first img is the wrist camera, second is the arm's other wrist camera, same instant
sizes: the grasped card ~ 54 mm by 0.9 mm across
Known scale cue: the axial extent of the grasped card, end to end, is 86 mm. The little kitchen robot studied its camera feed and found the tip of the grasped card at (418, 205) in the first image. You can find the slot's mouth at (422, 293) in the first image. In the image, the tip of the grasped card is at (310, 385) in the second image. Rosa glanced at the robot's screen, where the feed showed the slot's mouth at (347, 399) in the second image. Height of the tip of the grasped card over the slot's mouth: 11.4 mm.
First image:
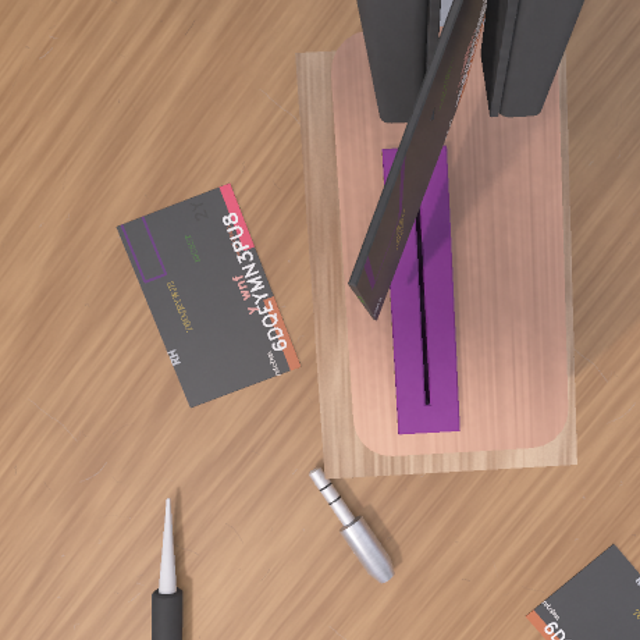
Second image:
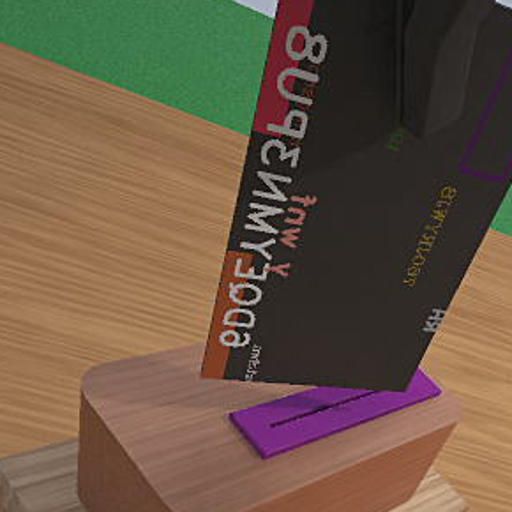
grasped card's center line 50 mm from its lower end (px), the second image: (379, 197)
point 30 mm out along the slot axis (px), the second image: (385, 312)
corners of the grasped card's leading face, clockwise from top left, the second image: (205, 376), (399, 390), (400, 392), (206, 379)
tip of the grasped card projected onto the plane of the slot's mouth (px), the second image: (298, 417)
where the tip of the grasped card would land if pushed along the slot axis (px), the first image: (416, 215)

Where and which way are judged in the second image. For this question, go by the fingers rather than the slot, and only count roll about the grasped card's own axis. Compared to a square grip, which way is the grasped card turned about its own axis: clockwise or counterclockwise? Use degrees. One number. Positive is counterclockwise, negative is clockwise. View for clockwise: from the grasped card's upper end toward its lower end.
-24.4

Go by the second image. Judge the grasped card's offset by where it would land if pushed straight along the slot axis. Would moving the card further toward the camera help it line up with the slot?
No

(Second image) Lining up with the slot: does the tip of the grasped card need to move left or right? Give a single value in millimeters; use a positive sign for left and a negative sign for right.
-11

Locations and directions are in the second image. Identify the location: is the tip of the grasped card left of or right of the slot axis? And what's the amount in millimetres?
left, 11 mm

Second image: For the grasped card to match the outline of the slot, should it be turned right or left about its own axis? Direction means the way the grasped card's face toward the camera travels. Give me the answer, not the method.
right

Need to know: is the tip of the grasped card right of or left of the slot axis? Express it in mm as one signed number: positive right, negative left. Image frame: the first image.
-1

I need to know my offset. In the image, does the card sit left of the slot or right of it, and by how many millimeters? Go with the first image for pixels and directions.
Left of it, 1 mm

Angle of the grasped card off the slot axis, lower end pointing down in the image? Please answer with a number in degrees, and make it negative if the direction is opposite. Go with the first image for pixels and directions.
0.0
